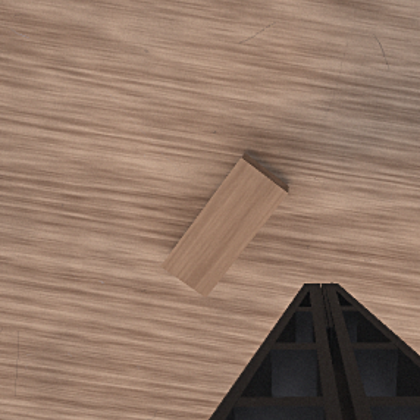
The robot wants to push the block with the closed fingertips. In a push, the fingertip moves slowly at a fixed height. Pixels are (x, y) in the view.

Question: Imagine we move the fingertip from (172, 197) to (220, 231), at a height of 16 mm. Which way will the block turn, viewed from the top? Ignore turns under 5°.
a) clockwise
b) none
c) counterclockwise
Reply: c
